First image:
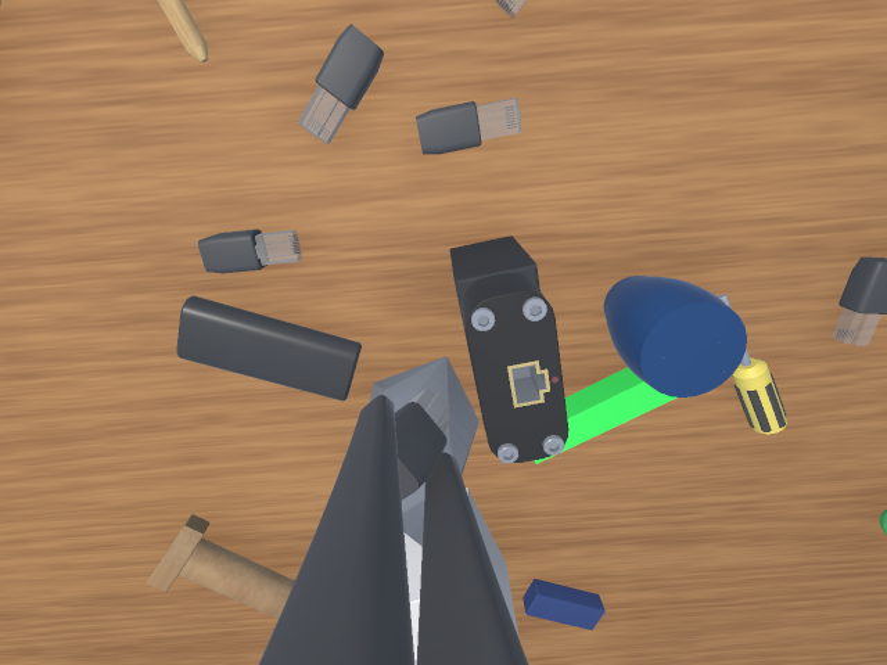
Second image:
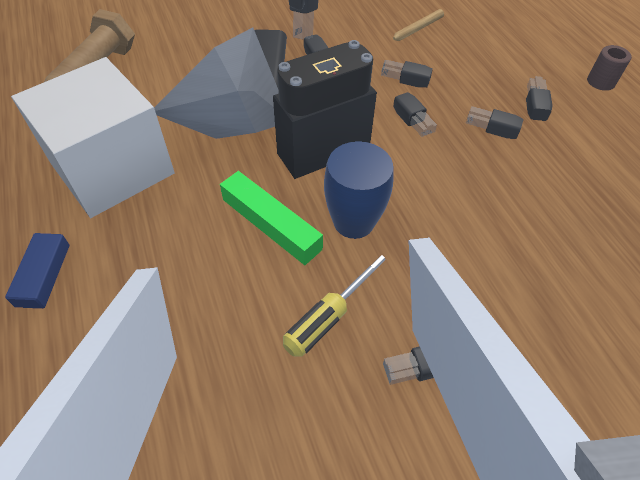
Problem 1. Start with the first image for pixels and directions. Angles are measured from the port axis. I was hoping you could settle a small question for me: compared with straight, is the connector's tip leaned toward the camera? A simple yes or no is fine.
No
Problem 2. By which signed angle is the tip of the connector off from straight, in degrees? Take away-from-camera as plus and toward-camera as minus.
+10°
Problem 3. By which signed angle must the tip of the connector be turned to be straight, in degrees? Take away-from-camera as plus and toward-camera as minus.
-10°
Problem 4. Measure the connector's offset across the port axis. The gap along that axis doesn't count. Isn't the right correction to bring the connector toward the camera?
Yes
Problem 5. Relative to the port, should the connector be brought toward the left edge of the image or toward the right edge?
It should be brought toward the right edge.
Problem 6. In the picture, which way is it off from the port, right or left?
left
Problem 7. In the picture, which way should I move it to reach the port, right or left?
right
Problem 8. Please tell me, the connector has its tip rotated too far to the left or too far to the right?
Too far to the right.
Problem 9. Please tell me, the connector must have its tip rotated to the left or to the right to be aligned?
To the left.
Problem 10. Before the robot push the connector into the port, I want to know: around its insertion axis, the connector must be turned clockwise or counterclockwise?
Clockwise
